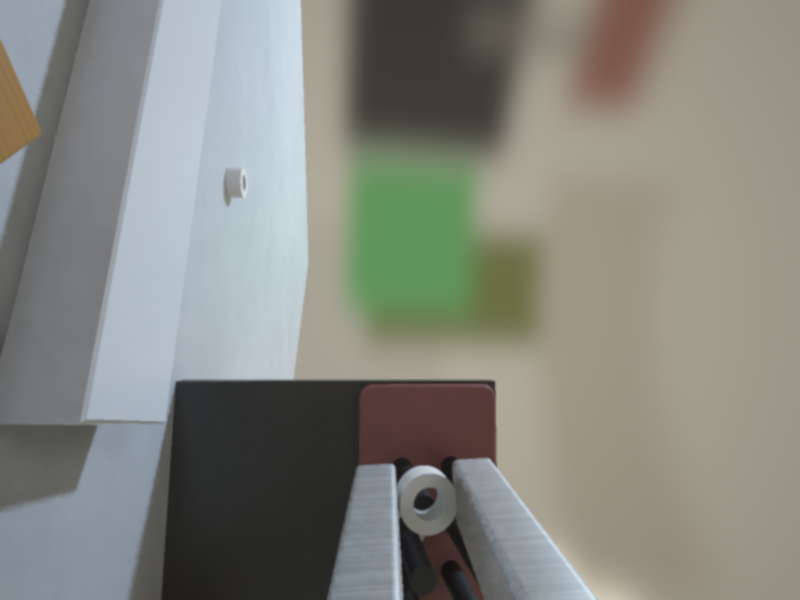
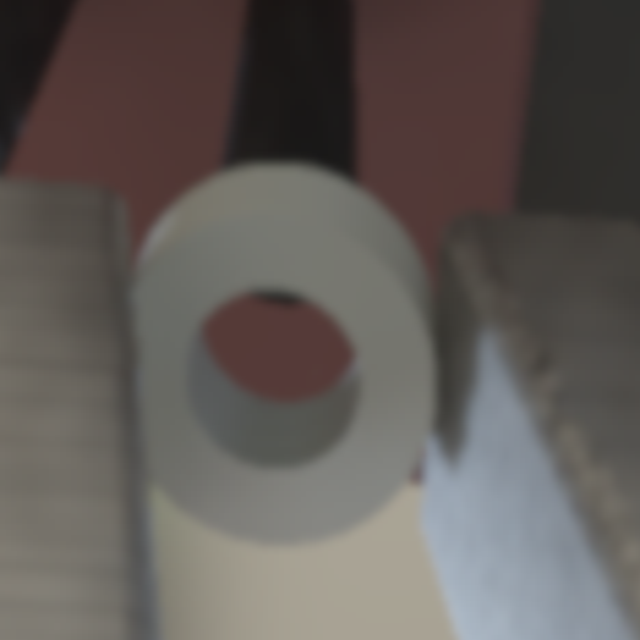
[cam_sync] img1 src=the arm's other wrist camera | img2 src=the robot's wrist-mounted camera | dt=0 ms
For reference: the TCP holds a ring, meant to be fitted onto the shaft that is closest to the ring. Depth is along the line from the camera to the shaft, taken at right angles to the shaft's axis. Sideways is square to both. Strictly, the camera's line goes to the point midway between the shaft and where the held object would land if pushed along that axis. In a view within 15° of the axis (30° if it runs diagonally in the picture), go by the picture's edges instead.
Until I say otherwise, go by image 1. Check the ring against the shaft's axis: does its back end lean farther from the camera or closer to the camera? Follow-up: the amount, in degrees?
1° farther
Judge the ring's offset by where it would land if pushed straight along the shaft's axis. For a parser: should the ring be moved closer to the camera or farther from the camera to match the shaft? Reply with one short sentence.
It should be moved farther from the camera.
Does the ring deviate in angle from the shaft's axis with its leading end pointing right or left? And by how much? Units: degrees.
2° left
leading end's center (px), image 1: (422, 494)
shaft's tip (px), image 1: (423, 509)
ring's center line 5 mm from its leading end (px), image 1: (427, 500)
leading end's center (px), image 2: (282, 317)
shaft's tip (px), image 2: (285, 229)
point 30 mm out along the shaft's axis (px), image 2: (266, 521)
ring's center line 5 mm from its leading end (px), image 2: (275, 358)
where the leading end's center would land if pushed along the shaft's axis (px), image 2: (282, 314)
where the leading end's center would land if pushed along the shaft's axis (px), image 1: (422, 493)
